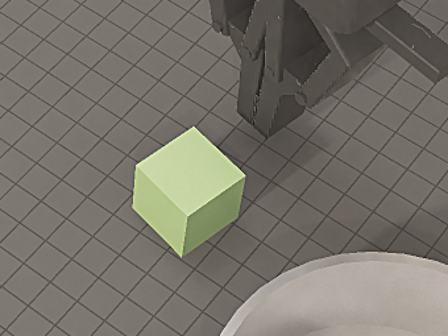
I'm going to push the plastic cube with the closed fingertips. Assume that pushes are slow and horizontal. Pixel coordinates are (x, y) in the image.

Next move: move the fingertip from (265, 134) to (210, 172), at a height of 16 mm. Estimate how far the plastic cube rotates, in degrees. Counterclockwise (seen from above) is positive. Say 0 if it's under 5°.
0
